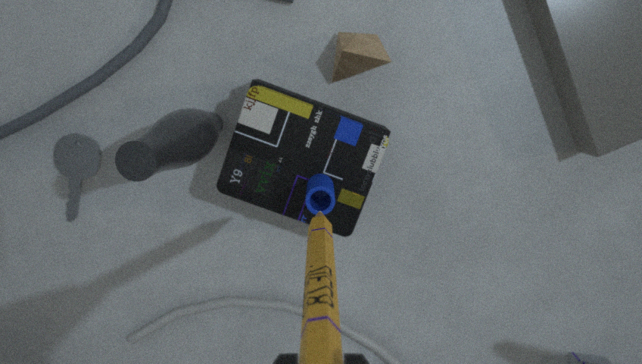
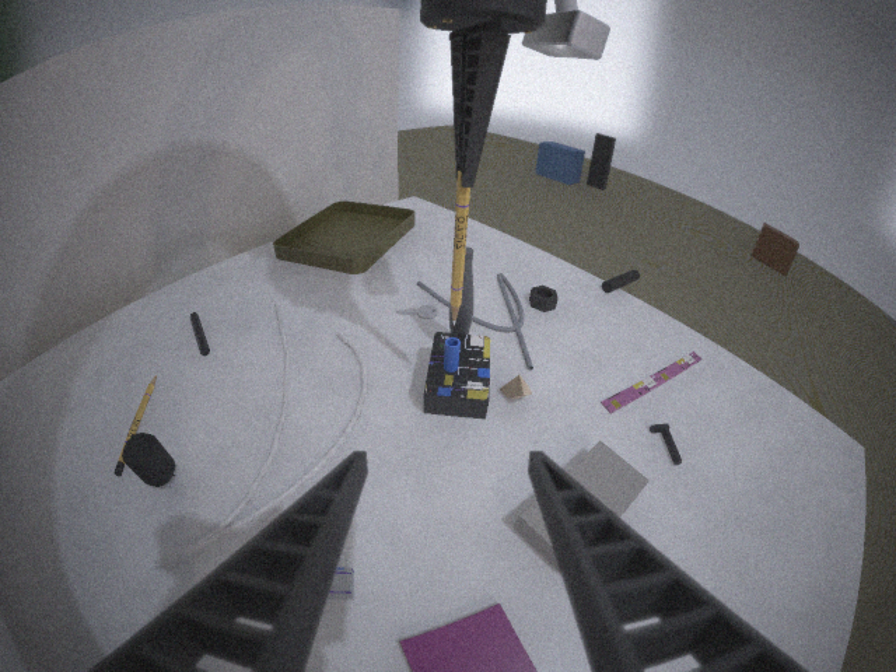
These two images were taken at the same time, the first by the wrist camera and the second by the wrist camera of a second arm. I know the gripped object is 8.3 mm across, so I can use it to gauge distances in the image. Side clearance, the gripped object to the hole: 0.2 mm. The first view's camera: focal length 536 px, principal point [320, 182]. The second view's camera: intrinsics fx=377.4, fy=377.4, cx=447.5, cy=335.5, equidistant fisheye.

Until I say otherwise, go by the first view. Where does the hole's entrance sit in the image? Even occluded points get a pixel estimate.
[320, 201]
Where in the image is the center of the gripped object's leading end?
[319, 211]
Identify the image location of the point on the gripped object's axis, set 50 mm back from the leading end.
[320, 255]
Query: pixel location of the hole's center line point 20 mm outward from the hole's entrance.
[320, 213]
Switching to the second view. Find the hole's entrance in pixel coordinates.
[452, 341]
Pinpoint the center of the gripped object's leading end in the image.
[454, 324]
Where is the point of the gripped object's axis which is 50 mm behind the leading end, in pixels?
[458, 268]
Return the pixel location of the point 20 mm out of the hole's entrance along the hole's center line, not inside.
[454, 322]
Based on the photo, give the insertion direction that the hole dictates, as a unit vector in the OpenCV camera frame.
[-0.05, 0.77, 0.64]
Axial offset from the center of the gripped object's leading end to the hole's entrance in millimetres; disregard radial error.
17 mm
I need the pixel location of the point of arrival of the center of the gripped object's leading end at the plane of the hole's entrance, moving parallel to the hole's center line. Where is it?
[452, 341]
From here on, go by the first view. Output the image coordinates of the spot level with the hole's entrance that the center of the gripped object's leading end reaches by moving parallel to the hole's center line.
[320, 200]
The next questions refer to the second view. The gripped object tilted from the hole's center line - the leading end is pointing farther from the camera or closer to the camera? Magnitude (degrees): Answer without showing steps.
0 degrees
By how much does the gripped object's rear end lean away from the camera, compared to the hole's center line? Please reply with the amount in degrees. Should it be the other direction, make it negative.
0
